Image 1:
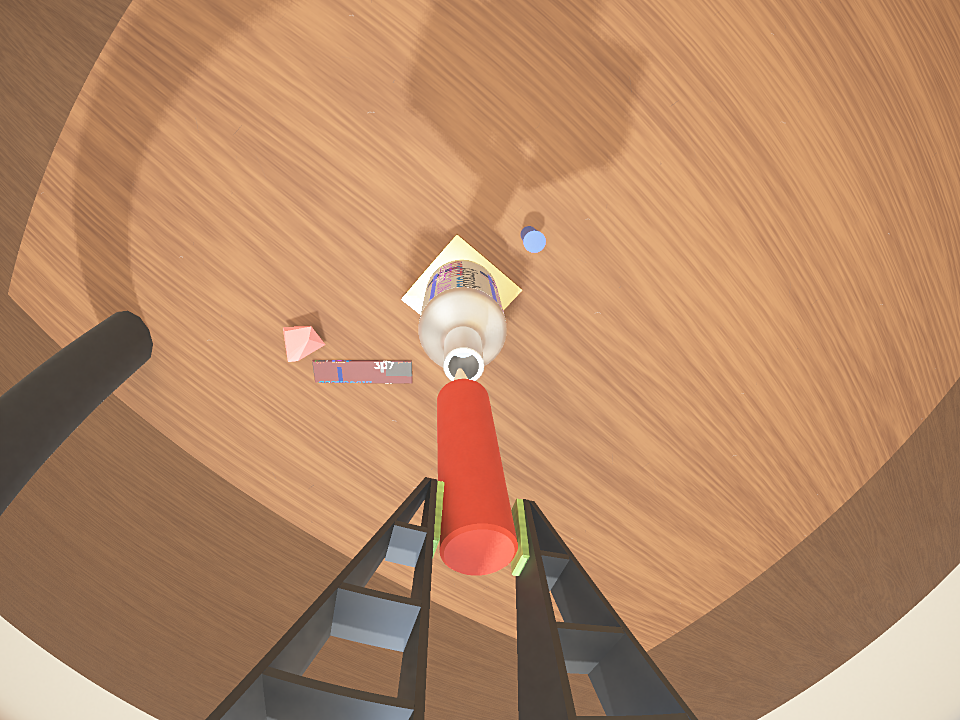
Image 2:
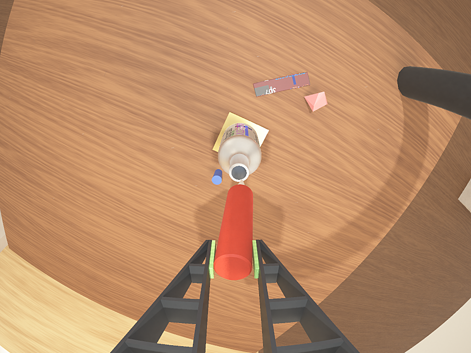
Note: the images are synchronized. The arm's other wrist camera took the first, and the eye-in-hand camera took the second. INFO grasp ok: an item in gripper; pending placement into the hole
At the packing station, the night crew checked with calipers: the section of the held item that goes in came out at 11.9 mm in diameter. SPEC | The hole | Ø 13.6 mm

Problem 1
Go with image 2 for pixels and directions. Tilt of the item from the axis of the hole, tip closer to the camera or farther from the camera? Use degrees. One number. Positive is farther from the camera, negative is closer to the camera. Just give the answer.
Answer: 0

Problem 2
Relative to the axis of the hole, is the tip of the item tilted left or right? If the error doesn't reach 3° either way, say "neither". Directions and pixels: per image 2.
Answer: neither

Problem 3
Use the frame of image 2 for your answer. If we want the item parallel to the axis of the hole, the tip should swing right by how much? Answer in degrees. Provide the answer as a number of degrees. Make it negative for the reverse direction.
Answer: -2

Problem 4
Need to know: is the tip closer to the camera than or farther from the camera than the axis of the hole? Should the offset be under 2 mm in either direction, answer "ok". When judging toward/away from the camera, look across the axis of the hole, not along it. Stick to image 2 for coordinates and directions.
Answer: Farther

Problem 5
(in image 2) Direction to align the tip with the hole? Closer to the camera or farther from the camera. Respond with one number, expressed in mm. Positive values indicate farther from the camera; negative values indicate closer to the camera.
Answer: -3

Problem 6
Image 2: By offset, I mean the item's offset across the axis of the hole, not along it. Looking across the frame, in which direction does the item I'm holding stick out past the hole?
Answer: To the right.

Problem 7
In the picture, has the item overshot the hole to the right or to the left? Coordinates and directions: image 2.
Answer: It has overshot to the right.

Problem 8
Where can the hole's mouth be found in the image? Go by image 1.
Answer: [463, 366]

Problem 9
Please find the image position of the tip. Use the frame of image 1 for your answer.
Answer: [459, 370]

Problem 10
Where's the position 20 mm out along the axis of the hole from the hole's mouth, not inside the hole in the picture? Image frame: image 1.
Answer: [464, 388]

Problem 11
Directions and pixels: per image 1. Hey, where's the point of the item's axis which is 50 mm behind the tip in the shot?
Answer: [467, 440]

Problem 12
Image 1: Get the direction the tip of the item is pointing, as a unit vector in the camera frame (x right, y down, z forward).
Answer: [-0.08, -0.43, 0.90]

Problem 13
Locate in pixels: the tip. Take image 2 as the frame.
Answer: [241, 181]

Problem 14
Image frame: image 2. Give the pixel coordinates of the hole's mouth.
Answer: [239, 172]

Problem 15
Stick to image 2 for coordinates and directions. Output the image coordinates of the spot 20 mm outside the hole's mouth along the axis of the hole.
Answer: [238, 183]

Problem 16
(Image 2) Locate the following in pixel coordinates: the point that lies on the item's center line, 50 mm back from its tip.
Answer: [238, 214]

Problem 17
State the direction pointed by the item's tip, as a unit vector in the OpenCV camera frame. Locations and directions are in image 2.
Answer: [0.07, -0.42, 0.90]

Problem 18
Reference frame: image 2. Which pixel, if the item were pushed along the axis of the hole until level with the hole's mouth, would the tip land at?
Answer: [241, 175]

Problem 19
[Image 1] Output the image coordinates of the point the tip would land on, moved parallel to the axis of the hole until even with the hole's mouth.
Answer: [459, 359]
